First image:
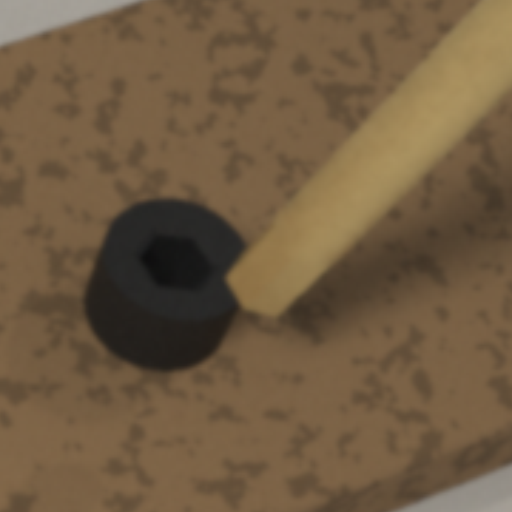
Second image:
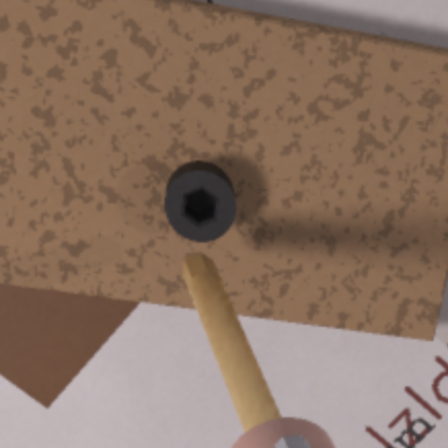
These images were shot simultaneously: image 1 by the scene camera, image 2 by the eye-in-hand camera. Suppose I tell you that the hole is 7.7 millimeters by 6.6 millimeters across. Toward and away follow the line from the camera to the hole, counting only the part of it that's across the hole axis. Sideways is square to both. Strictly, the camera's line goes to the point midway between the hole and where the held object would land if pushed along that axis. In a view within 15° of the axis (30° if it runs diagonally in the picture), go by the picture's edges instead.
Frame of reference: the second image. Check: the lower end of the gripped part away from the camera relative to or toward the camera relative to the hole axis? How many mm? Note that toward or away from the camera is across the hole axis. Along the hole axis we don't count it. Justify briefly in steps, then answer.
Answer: The second image: tip at [197, 265], hole at [200, 207]
The first image: tip at [256, 288], hole at [177, 258]
Let g be the gap along the axis, d the offset away from the second image's camera, and s the offset to the right in the second image
s ≈ -1.0 mm
In the second image it looks 12.4 mm out along the axis: 0.25 g + 0.97 d + 0.01 s = 12.4
In the first image it looks 0.1 mm out along the axis: 0.62 g - 0.43 d + 0.65 s = 0.1
Solving: g = 8.6 mm, d = 10.6 mm
Final answer: away, 10.6 mm
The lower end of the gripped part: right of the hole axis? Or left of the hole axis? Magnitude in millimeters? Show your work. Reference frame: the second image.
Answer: Tip at [197, 265], hole at [200, 207]
Gap along the axis ≈ 8.5 mm
Pushed straight in, it lands at [196, 254]
Its miss has a component of 4.6 px left
Scale that way ≈ 4.51 px/mm
Offset = 4.6 / 4.51 = 1.0 mm
Final answer: left, 1.0 mm
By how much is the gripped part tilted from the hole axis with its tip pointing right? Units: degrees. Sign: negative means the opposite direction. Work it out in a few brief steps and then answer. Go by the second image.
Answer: Tip at [197, 265]
50 mm back along its center line: [247, 386]
If it were straight, that would be at [198, 348]
The difference has a component of 48.8 px right
At about 5.4 px/mm, that's 48.8 / 5.4 = 9.0 mm
Its rear end leans asin(9.0 / 50) = 10° that way, so its tip points left
Final answer: -10
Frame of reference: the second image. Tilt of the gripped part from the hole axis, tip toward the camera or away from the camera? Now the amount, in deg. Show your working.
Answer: Tip at [197, 265]
50 mm back along its center line: [247, 386]
If it were straight, that would be at [198, 348]
The difference has a component of 41.3 px away from the camera
At about 5.03 px/mm, that's 41.3 / 5.03 = 8.2 mm
Its rear end leans asin(8.2 / 50) = 9° that way, so its tip points toward the camera
Final answer: toward, 9°
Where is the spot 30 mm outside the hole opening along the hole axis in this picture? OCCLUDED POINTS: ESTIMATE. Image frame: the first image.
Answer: [253, 75]
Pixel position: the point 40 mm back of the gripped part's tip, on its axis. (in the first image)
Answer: [485, 56]
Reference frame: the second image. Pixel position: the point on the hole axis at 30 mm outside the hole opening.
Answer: [201, 245]
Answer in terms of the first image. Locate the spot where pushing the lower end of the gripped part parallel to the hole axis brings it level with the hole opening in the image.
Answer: [234, 335]
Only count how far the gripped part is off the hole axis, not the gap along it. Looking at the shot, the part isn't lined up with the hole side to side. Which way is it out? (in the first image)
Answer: Right
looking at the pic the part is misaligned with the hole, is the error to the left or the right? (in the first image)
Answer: to the right
